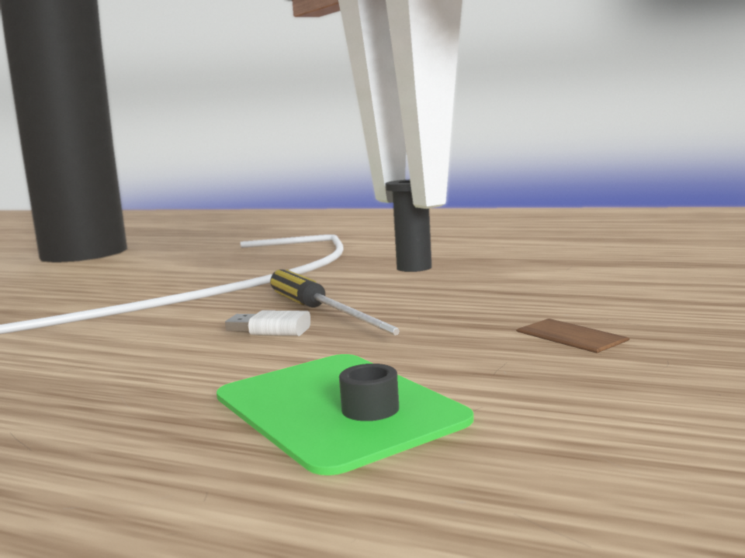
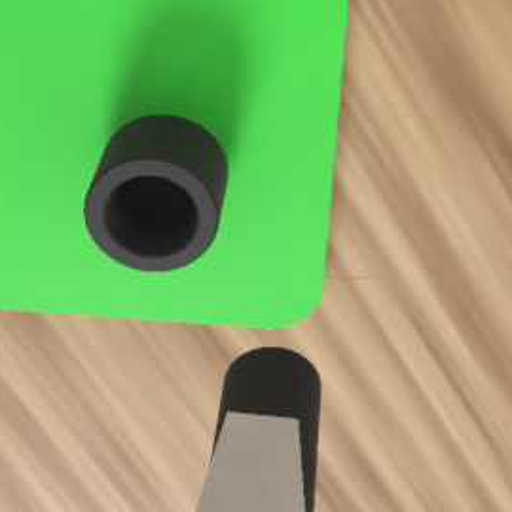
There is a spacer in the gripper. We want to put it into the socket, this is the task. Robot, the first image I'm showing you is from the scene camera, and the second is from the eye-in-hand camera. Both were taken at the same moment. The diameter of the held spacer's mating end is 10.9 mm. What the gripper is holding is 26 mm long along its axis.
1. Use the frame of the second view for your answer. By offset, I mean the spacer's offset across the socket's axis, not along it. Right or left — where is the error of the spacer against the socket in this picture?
Right
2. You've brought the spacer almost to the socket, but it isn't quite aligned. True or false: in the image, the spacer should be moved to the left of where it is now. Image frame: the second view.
True
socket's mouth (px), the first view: [368, 373]
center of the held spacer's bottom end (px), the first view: [414, 268]
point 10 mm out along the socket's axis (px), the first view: [365, 341]
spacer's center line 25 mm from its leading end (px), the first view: [410, 186]
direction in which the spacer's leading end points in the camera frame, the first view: [0.06, 0.97, 0.23]
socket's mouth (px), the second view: [151, 216]
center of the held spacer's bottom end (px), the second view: [272, 386]
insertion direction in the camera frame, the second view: [0.00, -0.36, 0.93]
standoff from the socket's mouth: 29.8 mm
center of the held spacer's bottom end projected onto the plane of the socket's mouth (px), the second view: [289, 235]
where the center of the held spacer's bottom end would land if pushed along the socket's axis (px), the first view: [418, 359]
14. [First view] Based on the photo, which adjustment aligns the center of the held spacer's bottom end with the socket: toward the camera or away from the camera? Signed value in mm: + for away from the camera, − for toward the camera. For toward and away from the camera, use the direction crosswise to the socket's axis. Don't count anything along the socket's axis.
-9.1
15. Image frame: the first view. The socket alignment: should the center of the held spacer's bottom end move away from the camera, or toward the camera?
toward
